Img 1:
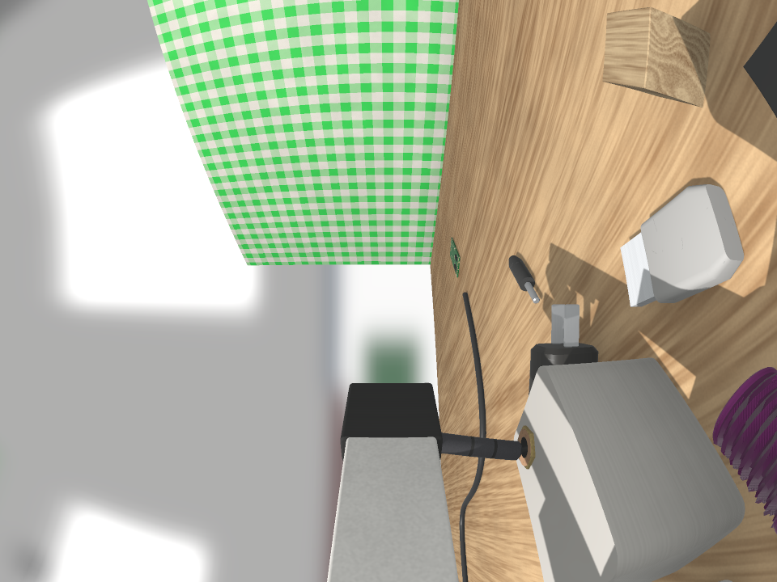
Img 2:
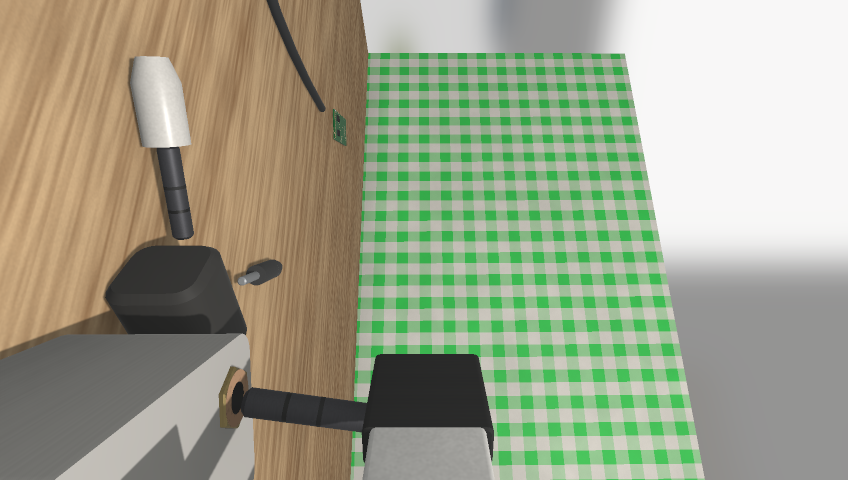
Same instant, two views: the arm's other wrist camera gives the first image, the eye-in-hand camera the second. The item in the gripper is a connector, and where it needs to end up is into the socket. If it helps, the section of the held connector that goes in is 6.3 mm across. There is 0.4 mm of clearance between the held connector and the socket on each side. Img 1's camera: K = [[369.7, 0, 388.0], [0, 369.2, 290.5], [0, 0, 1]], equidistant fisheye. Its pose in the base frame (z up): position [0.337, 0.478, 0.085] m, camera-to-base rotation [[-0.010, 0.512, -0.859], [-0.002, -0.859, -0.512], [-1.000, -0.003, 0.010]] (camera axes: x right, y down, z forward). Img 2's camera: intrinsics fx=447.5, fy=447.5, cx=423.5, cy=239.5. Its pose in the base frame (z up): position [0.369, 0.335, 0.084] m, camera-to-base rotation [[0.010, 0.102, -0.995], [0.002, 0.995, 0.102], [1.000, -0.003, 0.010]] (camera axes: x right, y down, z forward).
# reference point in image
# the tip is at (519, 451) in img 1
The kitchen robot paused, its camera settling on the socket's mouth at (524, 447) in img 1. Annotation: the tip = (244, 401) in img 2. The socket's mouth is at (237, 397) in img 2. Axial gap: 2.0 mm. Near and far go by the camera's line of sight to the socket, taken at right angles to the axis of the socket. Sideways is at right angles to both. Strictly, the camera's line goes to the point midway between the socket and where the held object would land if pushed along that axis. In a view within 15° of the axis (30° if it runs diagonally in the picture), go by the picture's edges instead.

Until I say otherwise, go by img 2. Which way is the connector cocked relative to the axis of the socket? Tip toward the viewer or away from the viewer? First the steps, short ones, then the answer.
If it were straight, the connector would be seen about 70° from end-on
It's seen about 78° from end-on
Its tail end leans 78 - 70 = 8° away from the viewer, so its tip points toward the viewer
Answer: Toward

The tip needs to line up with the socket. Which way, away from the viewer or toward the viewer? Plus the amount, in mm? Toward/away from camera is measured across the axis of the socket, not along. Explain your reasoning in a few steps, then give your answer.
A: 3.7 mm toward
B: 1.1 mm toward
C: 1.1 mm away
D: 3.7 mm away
Img 2: tip at (244, 401), socket at (237, 397)
Img 1: tip at (519, 451), socket at (524, 447)
Let g be the gap along the axis, d the offset away from img 2's camera, and s the offset downward in img 2
s ≈ 0.8 mm
In img 2 it looks 1.5 mm out along the axis: 0.93 g + 0.36 d = 1.5
In img 1 it looks 1.0 mm across the axis (down is positive): -0.99 d - 0.15 s = 1.0
Solving: g = 2.1 mm, d = -1.1 mm
Answer: C

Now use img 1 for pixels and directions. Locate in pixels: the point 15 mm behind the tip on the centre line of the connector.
(475, 446)

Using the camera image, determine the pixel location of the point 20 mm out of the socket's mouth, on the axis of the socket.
(463, 452)

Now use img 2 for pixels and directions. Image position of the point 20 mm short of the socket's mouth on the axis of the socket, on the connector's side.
(326, 397)

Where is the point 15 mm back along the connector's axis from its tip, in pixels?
(312, 410)

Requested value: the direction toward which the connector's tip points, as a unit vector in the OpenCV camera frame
[-0.98, -0.17, -0.10]

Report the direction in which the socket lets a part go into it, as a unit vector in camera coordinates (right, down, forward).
[-1.00, 0.00, -0.01]

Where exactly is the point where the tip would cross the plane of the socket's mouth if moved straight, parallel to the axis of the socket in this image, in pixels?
(235, 401)

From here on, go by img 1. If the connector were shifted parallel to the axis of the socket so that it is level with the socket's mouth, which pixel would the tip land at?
(525, 450)

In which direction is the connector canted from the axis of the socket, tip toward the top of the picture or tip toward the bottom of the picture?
Down

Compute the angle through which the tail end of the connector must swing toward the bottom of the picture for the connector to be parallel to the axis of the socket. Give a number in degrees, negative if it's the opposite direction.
+9
